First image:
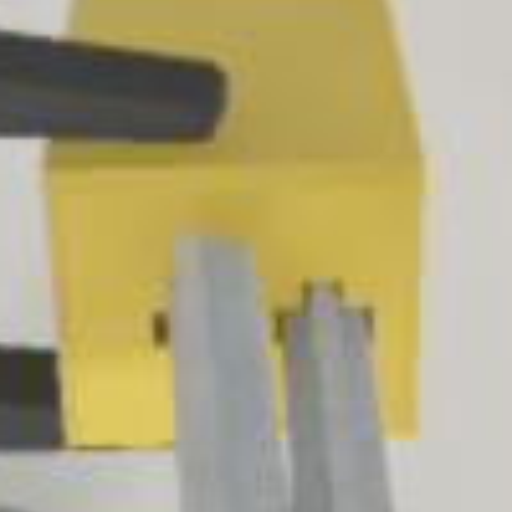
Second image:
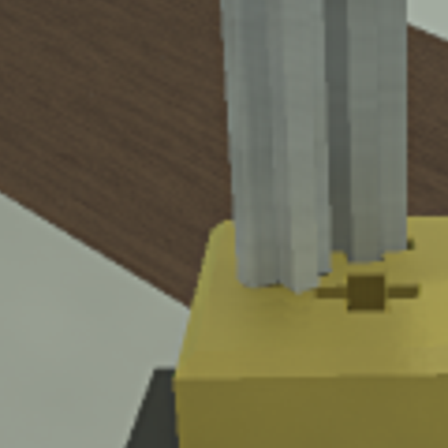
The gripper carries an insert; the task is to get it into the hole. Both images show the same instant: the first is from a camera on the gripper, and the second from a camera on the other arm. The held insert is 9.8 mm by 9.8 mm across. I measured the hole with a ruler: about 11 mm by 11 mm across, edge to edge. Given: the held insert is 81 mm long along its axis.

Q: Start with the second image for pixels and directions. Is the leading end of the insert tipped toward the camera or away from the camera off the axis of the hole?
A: Toward

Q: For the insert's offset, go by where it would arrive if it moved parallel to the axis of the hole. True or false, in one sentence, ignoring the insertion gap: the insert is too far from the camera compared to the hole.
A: True, it is too far from the camera.

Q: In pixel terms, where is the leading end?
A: [285, 280]

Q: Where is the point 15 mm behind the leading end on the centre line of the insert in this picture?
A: [278, 140]

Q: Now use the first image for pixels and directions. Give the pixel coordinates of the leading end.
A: [208, 262]

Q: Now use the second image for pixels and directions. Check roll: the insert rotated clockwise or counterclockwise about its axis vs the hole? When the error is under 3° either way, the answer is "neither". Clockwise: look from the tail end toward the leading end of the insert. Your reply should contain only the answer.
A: Counterclockwise

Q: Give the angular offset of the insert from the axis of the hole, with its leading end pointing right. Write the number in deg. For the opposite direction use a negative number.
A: 0

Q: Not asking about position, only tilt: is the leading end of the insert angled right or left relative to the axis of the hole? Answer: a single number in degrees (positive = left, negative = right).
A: 0

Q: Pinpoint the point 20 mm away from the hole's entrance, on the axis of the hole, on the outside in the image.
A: [364, 103]

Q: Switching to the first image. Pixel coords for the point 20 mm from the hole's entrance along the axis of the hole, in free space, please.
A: [200, 417]

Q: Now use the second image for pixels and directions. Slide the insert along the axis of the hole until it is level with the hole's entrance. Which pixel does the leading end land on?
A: [285, 287]

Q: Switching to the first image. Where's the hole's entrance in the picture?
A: [200, 329]

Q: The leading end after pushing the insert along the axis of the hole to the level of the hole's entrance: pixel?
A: [208, 259]

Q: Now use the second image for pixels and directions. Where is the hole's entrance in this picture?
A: [366, 290]
